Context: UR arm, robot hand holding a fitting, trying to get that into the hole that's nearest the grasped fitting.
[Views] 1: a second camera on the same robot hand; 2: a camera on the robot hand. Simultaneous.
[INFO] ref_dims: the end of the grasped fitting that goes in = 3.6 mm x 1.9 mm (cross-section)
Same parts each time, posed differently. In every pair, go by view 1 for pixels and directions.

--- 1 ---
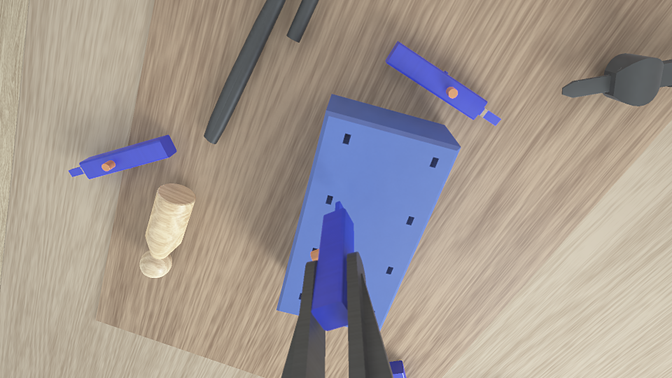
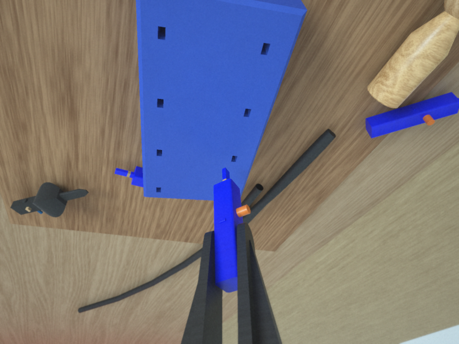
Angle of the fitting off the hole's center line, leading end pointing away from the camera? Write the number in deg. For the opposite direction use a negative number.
-3.7
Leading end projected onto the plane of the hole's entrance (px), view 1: (340,198)

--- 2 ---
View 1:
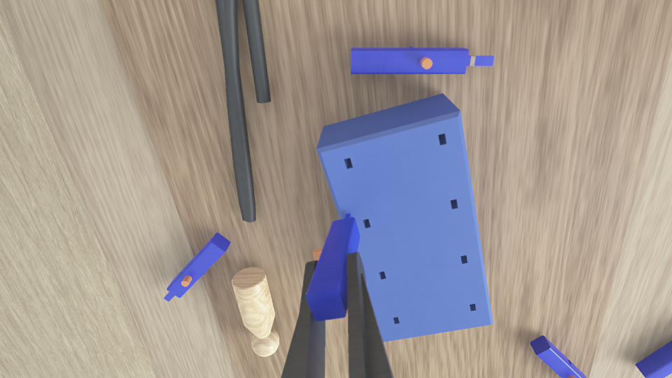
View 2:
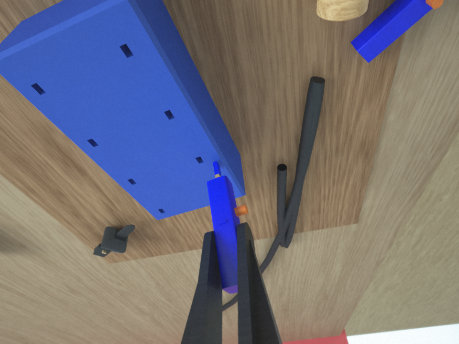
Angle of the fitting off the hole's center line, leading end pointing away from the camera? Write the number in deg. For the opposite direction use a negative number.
5.8
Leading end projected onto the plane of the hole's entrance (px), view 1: (349,216)

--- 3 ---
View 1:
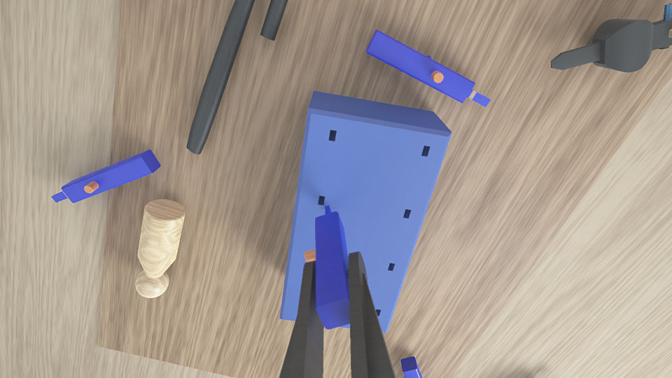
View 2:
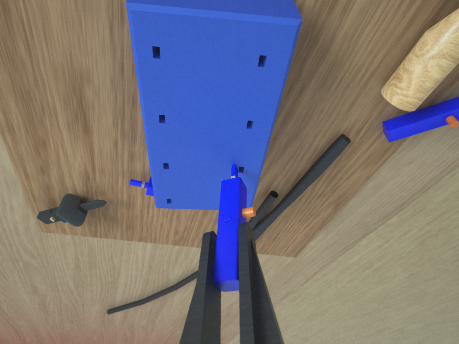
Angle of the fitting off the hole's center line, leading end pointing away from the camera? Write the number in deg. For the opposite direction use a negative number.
-0.2
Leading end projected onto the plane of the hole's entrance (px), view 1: (328,208)

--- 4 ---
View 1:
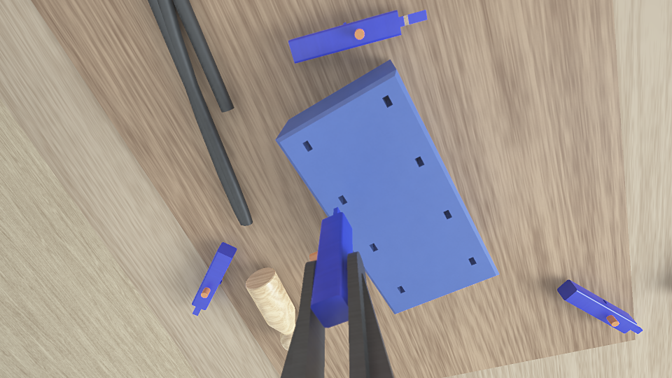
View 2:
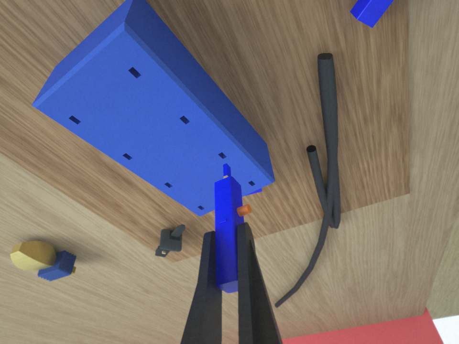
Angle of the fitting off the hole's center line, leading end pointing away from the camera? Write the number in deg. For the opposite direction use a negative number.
1.0
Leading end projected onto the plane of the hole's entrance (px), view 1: (338,201)
